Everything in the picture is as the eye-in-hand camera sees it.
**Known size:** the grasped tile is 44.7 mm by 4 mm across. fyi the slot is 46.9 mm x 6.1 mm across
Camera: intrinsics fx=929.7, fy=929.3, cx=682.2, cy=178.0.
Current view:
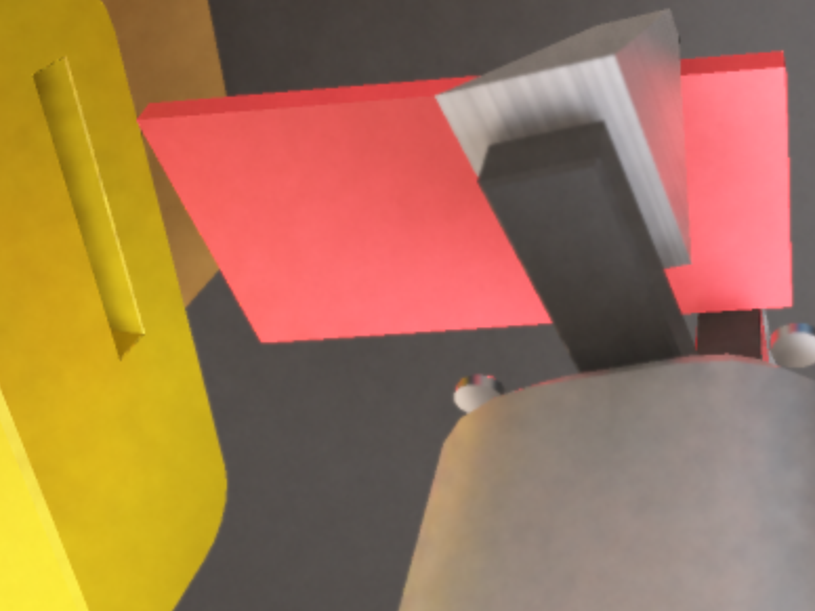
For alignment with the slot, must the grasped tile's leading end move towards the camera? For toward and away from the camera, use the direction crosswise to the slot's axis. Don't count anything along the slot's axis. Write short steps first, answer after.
Leading end at [209, 233], slot at [94, 218]
Gap along the axis ≈ 12.7 mm
Pushed straight in, it lands at [126, 225]
Its miss has a component of 32.5 px away from the camera
Scale that way ≈ 4.36 px/mm
Offset = 32.5 / 4.36 = 7.5 mm
Final answer: yes
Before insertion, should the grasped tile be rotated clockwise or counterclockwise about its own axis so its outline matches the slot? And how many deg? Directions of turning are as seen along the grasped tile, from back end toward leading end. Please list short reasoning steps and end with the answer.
Across its leading end, its midline runs from [141, 111] to [264, 333]
Matched to the slot, that would run from [154, 98] to [256, 349]
So it's rolled about 10° counterclockwise
Final answer: clockwise, 10°
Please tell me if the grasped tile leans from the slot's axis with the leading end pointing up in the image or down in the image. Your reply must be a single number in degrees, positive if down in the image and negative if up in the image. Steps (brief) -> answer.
Leading end at [209, 233]
50 mm back along its center line: [538, 209]
If it were straight, that would be at [539, 266]
The difference has a component of 56.8 px up in the image
At about 6.79 px/mm, that's 56.8 / 6.79 = 8.4 mm
Its back end leans asin(8.4 / 50) = 10° that way, so its leading end points down in the image
Final answer: 10
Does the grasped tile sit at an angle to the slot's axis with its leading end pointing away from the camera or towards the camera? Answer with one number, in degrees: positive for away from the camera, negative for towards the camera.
2
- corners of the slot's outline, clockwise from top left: [34, 75], [65, 57], [143, 333], [120, 359]
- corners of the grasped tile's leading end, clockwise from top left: [147, 103], [269, 324], [260, 342], [134, 120]
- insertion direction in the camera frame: [-0.99, -0.10, 0.04]
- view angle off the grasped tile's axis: 60°
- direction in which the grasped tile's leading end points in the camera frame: [-1.00, 0.08, 0.05]
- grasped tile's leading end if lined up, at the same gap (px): [182, 227]
